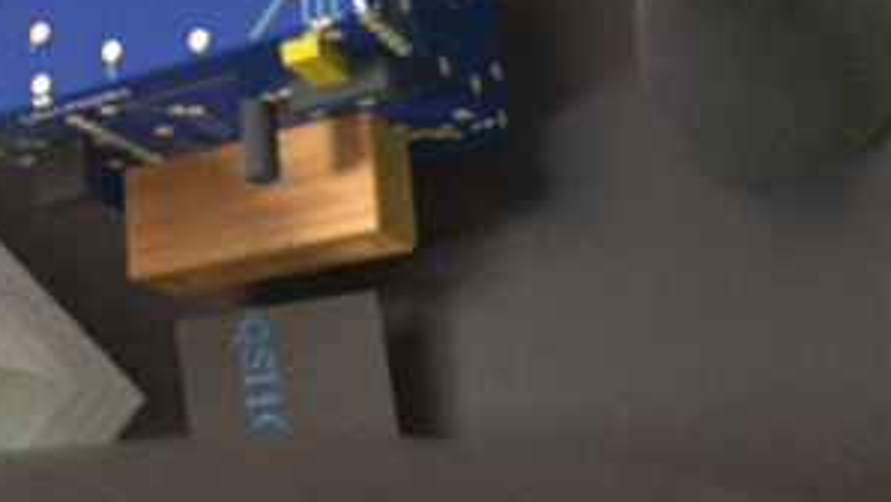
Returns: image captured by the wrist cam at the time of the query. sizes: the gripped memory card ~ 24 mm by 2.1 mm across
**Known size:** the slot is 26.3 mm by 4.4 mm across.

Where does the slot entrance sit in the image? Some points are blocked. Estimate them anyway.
(270, 264)
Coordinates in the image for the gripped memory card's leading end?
(274, 306)
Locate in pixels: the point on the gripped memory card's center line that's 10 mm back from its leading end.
(287, 388)
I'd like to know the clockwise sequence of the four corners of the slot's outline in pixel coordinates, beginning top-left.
(166, 279), (363, 240), (379, 248), (185, 286)
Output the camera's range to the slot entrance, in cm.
16.6 cm
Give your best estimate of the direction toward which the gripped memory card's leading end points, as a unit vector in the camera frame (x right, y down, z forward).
[-0.15, -0.98, 0.15]
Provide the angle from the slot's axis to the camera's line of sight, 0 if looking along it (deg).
74.9
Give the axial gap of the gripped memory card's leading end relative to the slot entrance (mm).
4.9
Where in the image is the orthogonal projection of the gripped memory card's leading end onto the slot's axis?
(273, 304)
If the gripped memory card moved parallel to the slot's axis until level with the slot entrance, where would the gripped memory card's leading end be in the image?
(272, 266)
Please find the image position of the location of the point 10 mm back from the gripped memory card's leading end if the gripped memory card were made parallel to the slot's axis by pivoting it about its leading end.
(280, 388)
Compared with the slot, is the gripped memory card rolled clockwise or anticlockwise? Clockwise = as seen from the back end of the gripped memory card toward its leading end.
Clockwise
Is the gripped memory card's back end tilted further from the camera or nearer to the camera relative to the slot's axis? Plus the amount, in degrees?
4.5 degrees further
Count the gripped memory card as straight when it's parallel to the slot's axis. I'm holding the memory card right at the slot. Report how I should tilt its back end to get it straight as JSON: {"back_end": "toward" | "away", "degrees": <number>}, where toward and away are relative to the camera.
{"back_end": "toward", "degrees": 4.5}
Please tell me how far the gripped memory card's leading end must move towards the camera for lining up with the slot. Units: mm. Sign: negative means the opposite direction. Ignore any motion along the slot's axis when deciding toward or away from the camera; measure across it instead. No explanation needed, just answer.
0.9
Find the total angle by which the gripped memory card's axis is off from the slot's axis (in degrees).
6.5
